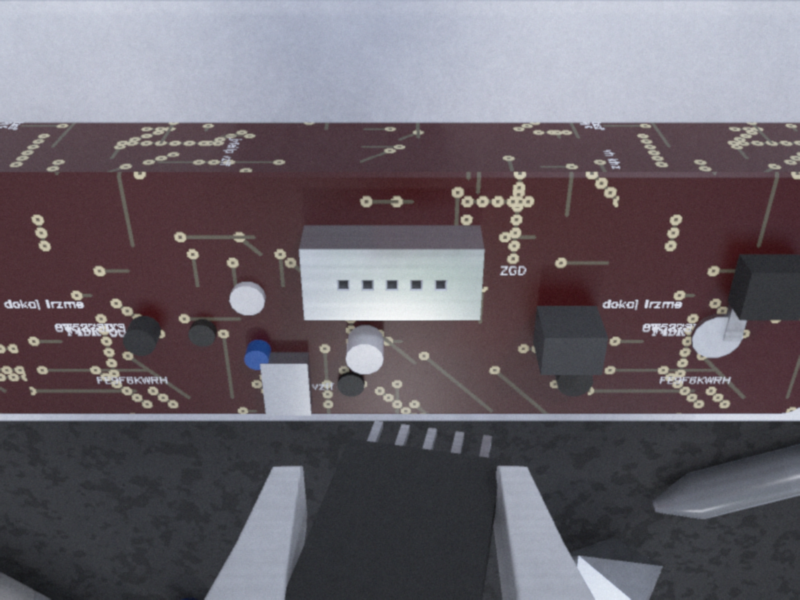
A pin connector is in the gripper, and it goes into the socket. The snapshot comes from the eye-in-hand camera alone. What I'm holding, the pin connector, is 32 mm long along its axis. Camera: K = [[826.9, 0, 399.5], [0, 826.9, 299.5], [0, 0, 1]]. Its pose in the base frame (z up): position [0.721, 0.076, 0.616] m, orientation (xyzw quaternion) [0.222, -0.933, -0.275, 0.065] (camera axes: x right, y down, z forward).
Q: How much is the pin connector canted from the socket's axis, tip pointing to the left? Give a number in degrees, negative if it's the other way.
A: -12

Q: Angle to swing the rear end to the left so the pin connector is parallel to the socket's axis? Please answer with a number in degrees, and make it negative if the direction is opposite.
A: -12

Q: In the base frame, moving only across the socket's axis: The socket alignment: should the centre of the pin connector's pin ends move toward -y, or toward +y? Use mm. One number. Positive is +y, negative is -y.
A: -5

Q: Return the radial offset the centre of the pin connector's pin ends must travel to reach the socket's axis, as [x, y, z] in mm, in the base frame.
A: [8.6, -5.3, 0.0]

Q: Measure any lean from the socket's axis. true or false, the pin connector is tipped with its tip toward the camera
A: false

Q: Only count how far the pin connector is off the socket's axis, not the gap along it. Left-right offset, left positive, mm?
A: -5 mm

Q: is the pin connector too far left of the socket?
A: no

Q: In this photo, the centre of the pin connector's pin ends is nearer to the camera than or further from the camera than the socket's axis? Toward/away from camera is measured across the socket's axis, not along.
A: Further

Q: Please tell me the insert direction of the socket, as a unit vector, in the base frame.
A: [0.00, 0.00, -1.00]

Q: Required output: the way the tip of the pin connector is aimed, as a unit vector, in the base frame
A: [-0.22, -0.02, -0.98]

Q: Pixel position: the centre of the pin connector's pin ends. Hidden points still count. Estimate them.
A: (432, 431)

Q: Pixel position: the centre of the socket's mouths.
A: (392, 285)

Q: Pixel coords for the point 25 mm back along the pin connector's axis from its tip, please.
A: (390, 579)

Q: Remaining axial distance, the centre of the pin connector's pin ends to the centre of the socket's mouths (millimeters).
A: 21 mm

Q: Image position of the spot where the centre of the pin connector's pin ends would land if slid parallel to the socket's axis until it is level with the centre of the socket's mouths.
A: (427, 334)

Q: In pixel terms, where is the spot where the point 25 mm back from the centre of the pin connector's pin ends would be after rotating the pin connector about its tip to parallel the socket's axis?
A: (440, 597)

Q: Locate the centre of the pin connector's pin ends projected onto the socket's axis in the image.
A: (390, 378)
